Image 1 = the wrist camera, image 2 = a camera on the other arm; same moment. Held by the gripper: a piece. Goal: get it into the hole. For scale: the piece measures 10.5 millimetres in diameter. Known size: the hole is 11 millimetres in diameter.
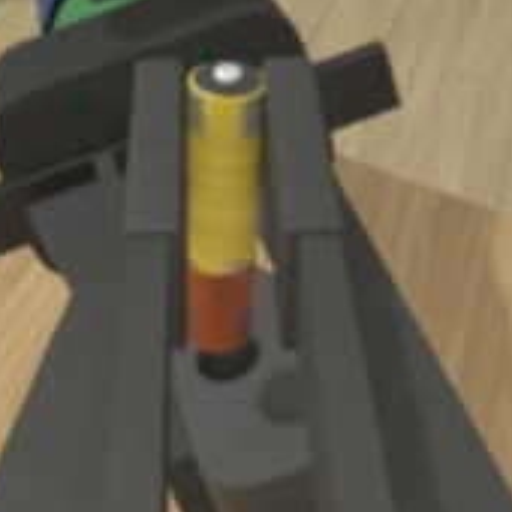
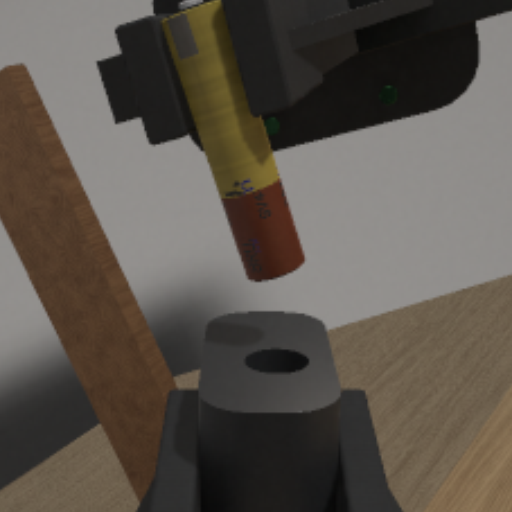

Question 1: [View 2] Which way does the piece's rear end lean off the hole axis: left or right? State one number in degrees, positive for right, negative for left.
-18
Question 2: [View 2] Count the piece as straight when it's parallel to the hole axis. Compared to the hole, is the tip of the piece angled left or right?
Right.
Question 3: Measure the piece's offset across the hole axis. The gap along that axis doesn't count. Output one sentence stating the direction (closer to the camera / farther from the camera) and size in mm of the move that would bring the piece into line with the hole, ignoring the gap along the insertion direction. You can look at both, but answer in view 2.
Move it 7.9 mm closer to the camera.
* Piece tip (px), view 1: [216, 330]
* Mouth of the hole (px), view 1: [228, 355]
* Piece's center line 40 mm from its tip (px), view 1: [227, 103]
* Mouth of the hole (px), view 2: [276, 360]
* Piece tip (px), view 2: [276, 270]
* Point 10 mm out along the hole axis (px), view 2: [277, 305]
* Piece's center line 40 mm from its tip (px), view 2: [200, 34]
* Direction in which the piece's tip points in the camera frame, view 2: [0.32, 0.88, 0.34]
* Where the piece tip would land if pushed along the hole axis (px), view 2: [275, 343]
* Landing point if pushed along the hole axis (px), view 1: [239, 391]
